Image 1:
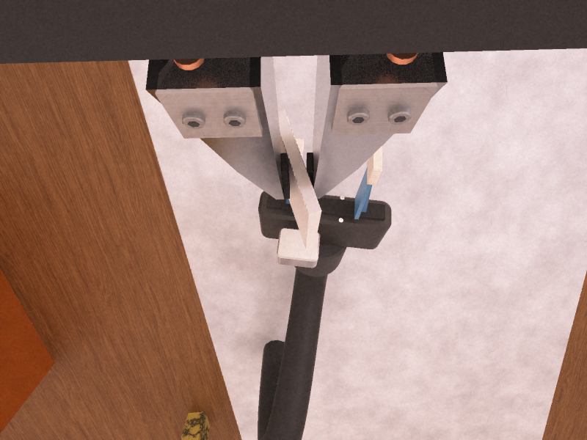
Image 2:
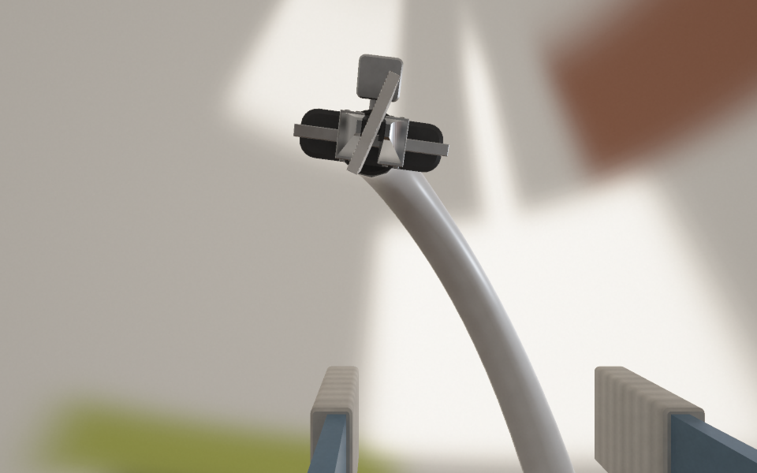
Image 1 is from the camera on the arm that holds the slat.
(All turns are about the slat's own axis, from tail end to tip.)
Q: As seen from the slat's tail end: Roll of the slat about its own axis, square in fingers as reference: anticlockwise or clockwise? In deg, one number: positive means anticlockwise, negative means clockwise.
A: 17
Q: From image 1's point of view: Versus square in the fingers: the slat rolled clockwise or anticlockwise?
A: anticlockwise
